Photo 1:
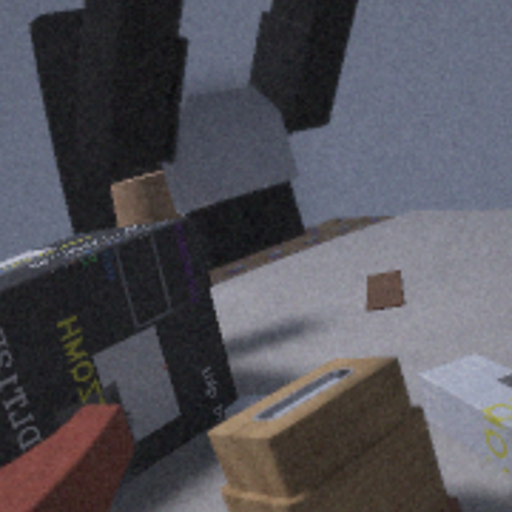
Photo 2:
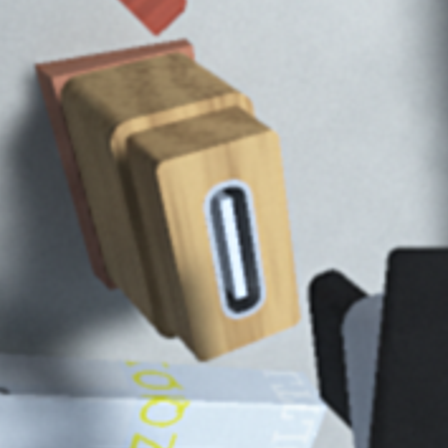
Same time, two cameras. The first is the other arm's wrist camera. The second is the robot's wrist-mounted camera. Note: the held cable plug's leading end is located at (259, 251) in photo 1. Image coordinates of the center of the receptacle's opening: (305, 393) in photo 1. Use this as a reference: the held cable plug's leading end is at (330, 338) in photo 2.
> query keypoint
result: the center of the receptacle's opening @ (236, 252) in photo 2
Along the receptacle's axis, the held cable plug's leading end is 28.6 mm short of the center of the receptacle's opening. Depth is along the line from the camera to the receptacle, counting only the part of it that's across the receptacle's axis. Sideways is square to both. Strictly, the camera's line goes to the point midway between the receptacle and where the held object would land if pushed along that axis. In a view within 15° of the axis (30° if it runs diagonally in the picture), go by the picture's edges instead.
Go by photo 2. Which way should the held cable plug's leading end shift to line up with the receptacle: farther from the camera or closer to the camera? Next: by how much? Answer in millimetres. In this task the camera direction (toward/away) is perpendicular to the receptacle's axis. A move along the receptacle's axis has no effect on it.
farther, 0.1 mm
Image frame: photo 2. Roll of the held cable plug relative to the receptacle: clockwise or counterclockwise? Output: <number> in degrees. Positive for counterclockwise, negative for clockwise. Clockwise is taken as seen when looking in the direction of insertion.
0
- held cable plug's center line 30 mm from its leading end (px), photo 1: (211, 97)
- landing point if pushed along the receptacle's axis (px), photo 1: (305, 393)
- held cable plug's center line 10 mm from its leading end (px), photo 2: (369, 373)
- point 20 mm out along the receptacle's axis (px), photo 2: (299, 310)
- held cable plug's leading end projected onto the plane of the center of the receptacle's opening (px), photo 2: (235, 252)
